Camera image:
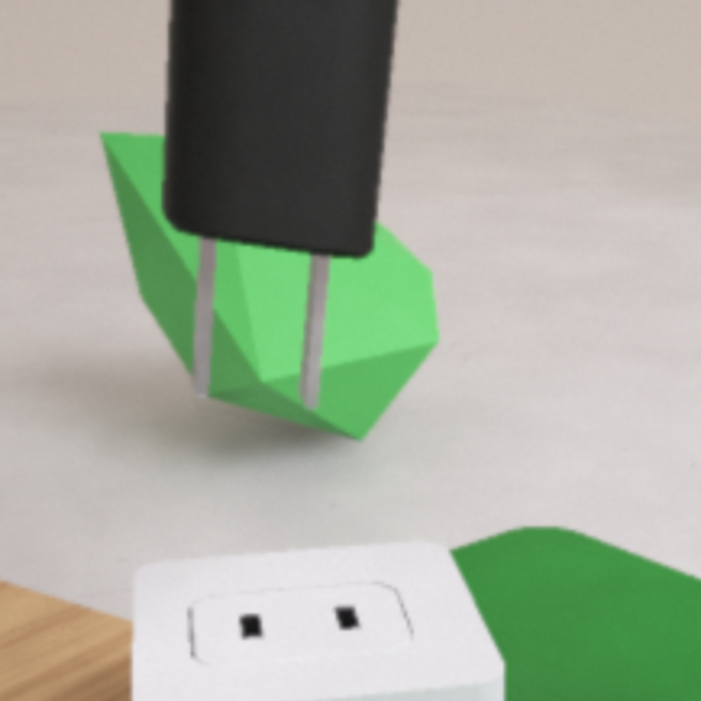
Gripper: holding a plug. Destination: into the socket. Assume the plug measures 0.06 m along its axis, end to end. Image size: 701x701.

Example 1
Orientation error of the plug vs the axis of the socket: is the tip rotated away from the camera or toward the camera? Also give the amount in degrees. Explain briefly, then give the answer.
If it were straight, the plug would be seen about 74° from end-on
It's seen about 79° from end-on
Its rear end leans 79 - 74 = 5° away from the camera, so its tip points toward the camera
=> toward, 5 degrees

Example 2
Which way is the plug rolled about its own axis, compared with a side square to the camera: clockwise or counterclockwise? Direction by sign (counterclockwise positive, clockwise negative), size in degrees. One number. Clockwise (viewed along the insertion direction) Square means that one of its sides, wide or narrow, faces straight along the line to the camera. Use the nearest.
6

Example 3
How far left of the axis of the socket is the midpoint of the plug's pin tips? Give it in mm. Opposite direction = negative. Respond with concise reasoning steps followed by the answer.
Tip at [254, 398], socket at [299, 621]
Gap along the axis ≈ 30.9 mm
Pushed straight in, it lands at [277, 632]
Its miss has a component of 22.8 px left
Scale that way ≈ 7.67 px/mm
Offset = 22.8 / 7.67 = 3.0 mm
=> 3.0

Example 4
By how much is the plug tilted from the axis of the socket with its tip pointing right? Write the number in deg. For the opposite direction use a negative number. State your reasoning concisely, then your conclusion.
Tip at [254, 398]
30 mm back along its center line: [273, 125]
If it were straight, that would be at [227, 123]
The difference has a component of 46.1 px right
At about 9.28 px/mm, that's 46.1 / 9.28 = 5.0 mm
Its rear end leans asin(5.0 / 30) = 10° that way, so its tip points left
=> -10

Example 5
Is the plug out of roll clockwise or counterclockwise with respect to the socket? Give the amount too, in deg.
counterclockwise, 2 degrees

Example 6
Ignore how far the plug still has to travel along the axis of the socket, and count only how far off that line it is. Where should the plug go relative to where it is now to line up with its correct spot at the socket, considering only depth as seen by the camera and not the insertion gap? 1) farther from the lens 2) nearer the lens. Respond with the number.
1

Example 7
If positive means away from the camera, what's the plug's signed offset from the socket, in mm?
-2.8 mm
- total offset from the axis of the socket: 4.0 mm
